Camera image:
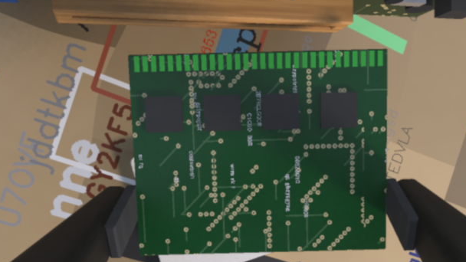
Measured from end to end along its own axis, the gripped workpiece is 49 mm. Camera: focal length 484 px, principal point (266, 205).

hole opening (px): (213, 23)
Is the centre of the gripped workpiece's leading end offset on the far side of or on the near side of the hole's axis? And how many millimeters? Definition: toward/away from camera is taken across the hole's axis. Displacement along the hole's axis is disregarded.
near side, 1 mm
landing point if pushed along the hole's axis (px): (256, 21)
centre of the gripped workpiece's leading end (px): (257, 52)
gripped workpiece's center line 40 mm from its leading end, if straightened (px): (265, 217)
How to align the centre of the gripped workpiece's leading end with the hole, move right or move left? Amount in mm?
left, 10 mm
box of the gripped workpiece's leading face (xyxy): [132, 48, 383, 55]
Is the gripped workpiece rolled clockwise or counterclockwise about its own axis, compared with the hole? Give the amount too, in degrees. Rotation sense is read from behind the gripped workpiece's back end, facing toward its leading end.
counterclockwise, 18 degrees
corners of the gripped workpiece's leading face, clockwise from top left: (132, 54), (383, 48), (381, 49), (133, 55)
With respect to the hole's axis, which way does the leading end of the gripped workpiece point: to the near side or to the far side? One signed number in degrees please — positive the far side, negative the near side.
-1
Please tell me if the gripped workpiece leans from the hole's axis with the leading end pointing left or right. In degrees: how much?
right, 1 degree
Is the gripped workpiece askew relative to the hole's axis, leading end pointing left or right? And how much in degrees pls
right, 1 degree
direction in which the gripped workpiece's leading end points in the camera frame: [-0.02, -0.99, -0.13]
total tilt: 2 degrees
